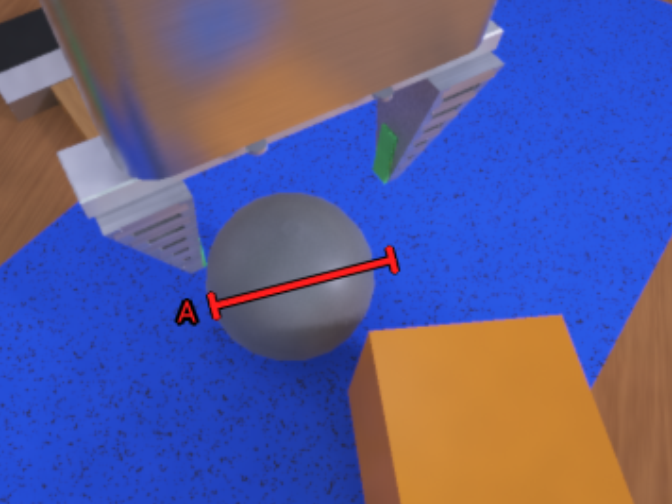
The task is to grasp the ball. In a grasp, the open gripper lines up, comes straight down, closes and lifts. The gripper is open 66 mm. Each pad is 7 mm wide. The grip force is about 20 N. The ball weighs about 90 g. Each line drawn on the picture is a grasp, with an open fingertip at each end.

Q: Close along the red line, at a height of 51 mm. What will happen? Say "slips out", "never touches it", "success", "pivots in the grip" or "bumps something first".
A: slips out
